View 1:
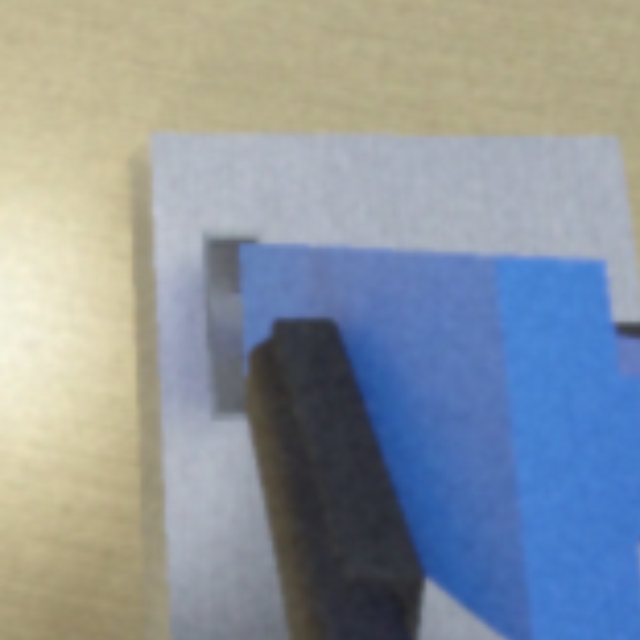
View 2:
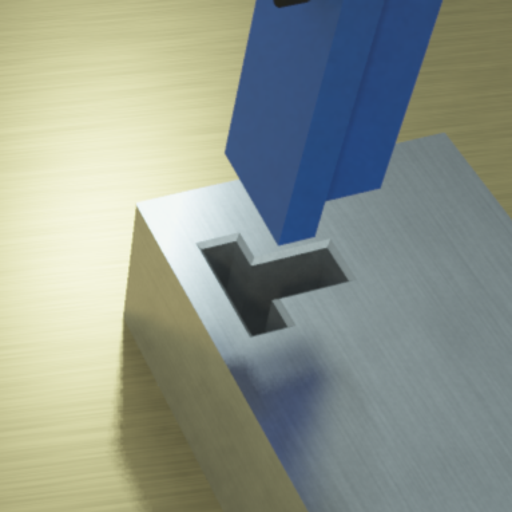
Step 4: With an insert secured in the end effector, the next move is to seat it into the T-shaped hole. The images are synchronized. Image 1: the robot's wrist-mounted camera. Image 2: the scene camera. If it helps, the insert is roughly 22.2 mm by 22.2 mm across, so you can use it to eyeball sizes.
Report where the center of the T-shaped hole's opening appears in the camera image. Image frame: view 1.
(296, 324)
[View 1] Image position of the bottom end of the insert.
(336, 340)
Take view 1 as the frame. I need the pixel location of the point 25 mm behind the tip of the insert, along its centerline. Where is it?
(391, 357)
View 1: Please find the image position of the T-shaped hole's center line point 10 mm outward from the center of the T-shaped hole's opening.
(311, 324)
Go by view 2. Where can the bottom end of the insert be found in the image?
(310, 184)
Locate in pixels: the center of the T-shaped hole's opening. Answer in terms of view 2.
(283, 273)
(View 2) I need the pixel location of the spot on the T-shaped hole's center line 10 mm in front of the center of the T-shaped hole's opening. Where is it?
(292, 234)
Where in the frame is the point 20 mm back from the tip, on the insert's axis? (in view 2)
(334, 97)
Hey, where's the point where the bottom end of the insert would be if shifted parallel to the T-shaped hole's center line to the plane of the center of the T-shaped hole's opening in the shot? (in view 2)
(287, 280)
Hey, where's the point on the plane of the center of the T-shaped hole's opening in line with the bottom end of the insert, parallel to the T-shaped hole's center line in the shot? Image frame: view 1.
(296, 338)
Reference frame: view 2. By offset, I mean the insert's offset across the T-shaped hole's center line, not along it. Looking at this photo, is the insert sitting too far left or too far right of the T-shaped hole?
It's sitting too far right.
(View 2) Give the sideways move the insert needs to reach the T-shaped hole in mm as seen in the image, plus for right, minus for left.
-1 mm
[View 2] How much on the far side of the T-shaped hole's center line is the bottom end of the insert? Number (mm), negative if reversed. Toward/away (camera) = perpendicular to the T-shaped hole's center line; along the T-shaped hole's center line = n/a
-2
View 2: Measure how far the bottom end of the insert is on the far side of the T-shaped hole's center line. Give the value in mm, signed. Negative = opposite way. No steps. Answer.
-2
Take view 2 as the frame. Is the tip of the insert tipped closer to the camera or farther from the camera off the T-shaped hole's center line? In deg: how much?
2.8° farther
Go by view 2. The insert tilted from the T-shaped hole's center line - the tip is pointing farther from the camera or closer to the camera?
Farther
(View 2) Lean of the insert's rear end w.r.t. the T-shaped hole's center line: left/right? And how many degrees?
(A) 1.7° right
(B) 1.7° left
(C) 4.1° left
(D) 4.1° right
A
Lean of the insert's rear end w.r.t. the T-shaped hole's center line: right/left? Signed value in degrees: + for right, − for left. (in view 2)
1.7
